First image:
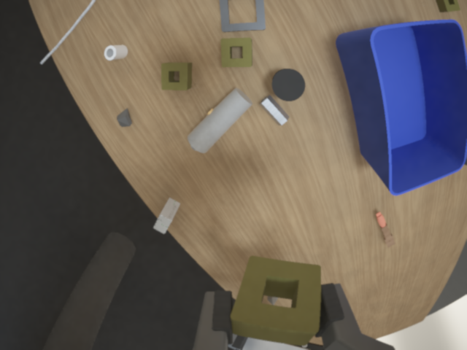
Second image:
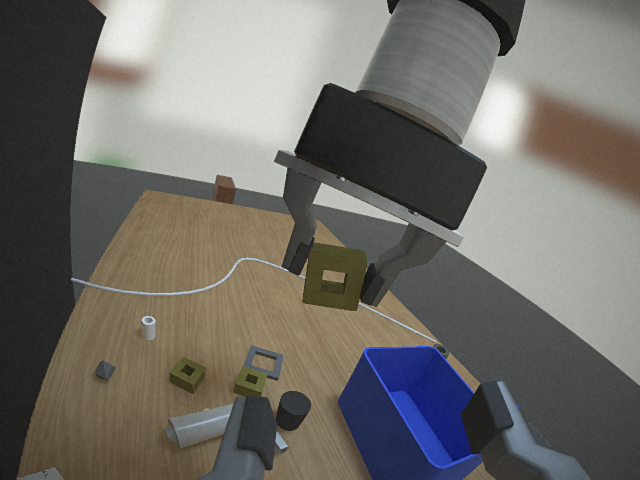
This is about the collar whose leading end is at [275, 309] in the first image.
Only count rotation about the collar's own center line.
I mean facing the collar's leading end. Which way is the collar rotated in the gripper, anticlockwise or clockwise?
Anticlockwise
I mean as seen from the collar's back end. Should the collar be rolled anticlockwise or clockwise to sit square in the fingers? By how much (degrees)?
Anticlockwise, 15°
